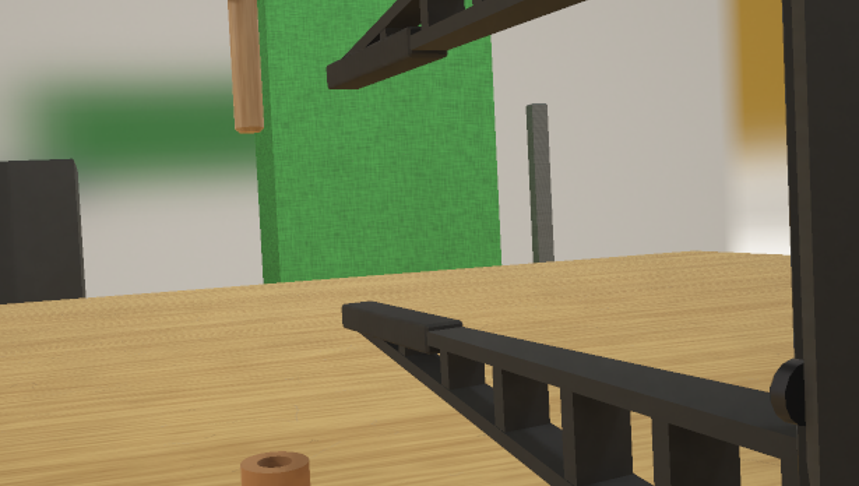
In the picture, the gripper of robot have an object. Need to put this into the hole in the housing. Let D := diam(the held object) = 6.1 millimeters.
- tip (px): (249, 132)
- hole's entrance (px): (274, 461)
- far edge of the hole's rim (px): (274, 456)
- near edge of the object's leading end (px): (249, 131)
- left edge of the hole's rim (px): (256, 463)
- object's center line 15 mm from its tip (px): (245, 60)
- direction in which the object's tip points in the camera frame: [0.05, 1.00, 0.03]
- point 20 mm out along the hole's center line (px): (269, 365)
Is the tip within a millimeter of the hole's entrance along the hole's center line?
no
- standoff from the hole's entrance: 68.2 mm
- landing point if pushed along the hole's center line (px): (268, 453)
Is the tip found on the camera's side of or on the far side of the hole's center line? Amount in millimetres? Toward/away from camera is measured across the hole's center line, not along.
5.8 mm to the far side
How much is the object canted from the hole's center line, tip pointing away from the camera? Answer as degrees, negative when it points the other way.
0
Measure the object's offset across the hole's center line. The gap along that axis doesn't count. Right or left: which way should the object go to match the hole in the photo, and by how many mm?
Right, 1.3 mm
